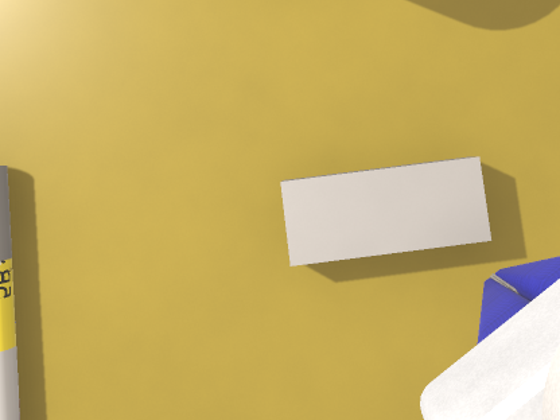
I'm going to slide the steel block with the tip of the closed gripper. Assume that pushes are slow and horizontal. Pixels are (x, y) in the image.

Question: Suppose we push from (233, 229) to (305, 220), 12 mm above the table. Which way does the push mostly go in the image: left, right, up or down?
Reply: right

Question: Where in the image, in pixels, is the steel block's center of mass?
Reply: (383, 209)

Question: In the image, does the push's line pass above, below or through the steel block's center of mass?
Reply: Through it

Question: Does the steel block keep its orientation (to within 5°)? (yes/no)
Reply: yes
